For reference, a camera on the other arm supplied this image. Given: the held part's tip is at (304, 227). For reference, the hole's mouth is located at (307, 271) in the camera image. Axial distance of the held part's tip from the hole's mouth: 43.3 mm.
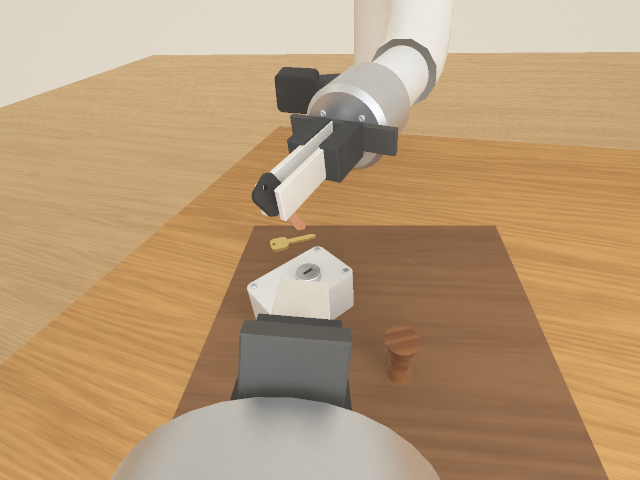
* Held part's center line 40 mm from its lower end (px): (267, 191)
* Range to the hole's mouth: 28.4 cm
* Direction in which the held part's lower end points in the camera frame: [0.56, 0.54, 0.63]
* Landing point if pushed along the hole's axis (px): (309, 272)
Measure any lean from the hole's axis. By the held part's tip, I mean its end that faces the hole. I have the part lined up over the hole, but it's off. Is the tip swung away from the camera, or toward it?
Away from the camera.
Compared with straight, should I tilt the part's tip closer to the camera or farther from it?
Closer to the camera.
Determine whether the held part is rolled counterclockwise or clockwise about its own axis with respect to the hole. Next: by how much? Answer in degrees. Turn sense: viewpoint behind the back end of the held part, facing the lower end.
Can't tell exactly from this view: probably between 7° clockwise and 27° counterclockwise. A closer look or another angle would help.
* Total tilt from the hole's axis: 31°
